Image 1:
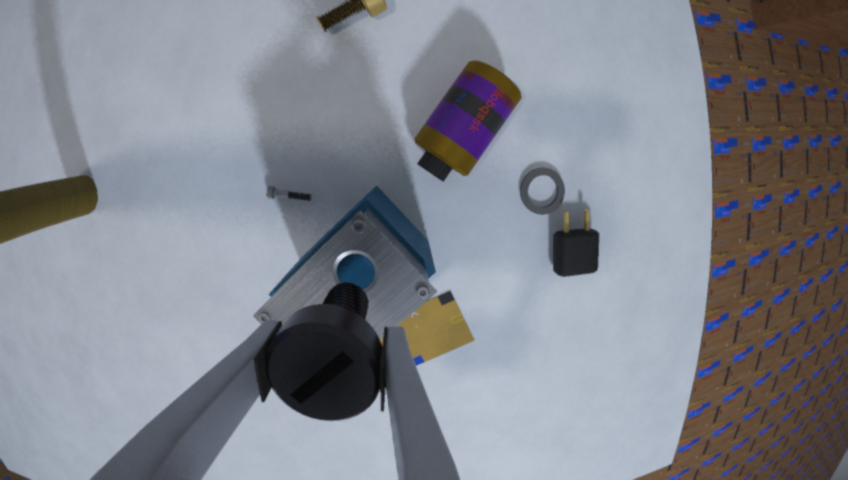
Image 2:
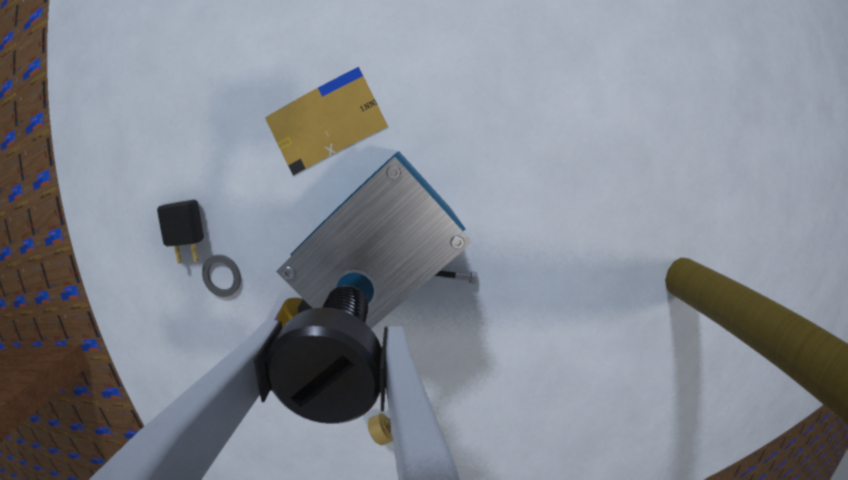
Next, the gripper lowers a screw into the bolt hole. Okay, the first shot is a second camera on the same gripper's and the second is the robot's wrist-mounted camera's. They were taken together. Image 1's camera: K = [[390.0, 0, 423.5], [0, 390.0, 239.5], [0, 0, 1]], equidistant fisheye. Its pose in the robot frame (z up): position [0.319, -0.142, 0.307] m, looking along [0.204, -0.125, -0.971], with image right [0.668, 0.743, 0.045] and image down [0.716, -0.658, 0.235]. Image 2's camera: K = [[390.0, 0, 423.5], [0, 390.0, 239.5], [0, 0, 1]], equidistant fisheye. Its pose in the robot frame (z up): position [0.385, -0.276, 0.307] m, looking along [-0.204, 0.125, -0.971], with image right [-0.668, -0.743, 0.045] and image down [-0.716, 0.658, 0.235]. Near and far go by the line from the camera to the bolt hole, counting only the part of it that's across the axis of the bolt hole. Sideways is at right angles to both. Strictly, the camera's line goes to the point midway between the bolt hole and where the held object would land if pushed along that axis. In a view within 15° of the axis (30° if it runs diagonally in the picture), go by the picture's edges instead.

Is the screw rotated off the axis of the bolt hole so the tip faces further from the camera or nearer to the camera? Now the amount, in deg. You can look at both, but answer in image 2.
0°

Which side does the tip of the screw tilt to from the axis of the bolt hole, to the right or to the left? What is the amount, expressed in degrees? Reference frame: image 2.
0°

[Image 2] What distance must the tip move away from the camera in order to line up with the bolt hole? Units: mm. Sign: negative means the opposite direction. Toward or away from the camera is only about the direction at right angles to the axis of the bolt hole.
4.4

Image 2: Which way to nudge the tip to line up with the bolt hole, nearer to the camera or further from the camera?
further

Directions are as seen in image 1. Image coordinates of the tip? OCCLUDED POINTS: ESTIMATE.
x=347, y=301

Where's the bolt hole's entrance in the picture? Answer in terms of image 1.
x=355, y=272

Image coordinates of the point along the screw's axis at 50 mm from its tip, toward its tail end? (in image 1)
x=328, y=356

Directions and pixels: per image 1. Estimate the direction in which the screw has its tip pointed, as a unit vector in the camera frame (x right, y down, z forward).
[-0.04, -0.23, 0.97]

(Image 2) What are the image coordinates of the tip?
x=347, y=303

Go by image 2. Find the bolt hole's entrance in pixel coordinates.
x=354, y=291

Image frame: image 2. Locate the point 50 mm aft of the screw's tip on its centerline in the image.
x=328, y=359

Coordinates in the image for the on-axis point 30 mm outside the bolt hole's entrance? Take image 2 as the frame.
x=346, y=314

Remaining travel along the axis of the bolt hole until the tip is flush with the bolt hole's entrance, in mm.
27.8 mm

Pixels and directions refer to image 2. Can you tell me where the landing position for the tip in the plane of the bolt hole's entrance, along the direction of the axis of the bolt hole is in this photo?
x=355, y=283

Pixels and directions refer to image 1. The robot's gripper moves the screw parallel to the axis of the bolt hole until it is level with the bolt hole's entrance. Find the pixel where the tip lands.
x=355, y=281
